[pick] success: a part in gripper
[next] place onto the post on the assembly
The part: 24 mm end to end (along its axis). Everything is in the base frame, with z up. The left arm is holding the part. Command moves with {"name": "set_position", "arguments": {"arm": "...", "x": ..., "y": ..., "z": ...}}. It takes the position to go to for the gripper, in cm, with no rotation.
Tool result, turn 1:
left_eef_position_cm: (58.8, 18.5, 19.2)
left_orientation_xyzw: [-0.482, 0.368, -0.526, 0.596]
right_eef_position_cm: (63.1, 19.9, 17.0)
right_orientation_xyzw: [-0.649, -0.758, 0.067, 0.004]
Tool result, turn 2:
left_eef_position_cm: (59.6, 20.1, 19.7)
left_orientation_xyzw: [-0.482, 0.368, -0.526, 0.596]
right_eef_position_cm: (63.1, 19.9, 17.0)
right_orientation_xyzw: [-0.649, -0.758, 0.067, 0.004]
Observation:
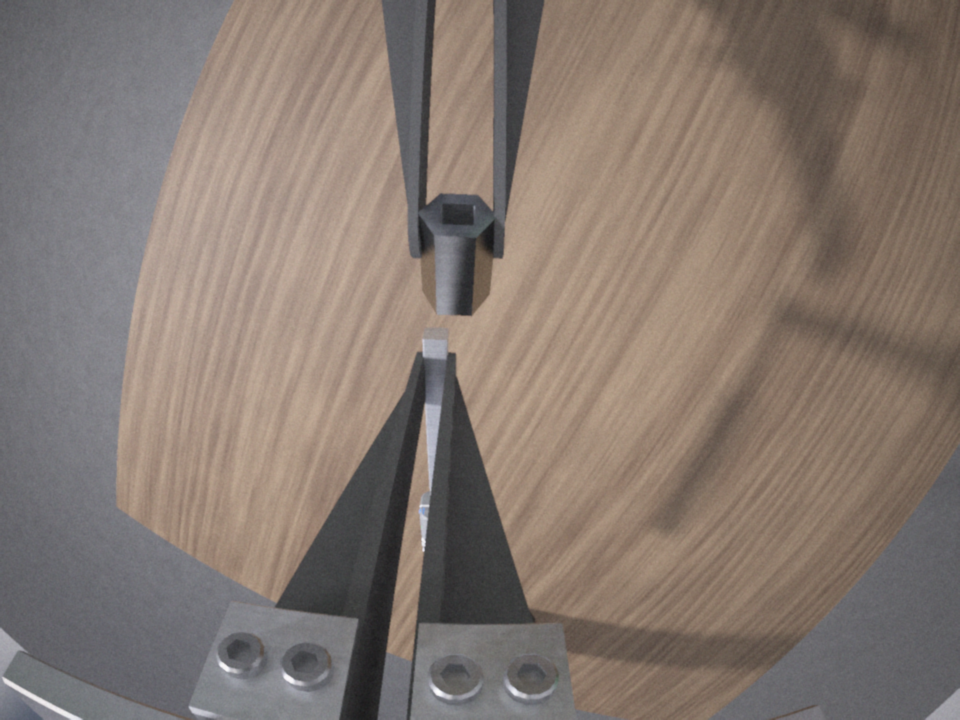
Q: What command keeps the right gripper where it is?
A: {"name": "set_position", "arguments": {"arm": "right", "x": 63.1, "y": 19.9, "z": 17.0}}

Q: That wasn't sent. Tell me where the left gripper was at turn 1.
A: (58.8, 18.5, 19.2)
